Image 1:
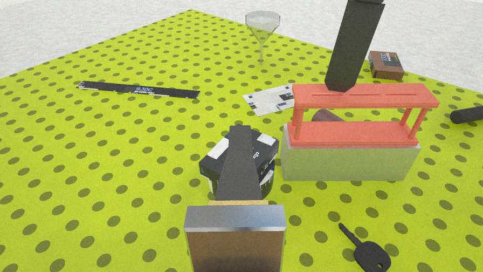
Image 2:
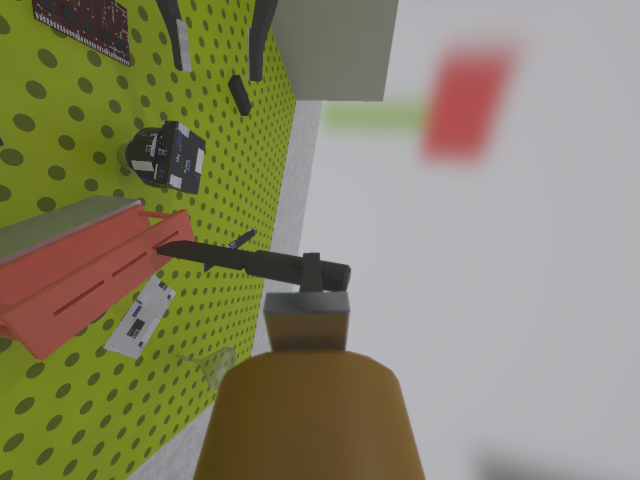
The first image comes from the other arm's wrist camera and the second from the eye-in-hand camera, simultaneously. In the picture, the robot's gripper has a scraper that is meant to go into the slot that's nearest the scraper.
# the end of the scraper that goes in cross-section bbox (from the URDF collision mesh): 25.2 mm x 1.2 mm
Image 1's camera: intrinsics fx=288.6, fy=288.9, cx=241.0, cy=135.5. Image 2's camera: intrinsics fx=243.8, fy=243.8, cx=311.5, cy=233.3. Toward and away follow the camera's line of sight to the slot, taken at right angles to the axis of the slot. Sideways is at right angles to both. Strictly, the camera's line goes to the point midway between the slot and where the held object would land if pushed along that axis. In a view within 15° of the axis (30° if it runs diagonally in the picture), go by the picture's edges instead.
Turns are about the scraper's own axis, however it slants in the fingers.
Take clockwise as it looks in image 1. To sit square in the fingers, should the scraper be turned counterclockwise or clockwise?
counterclockwise
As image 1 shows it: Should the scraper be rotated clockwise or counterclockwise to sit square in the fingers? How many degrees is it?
counterclockwise, 15°
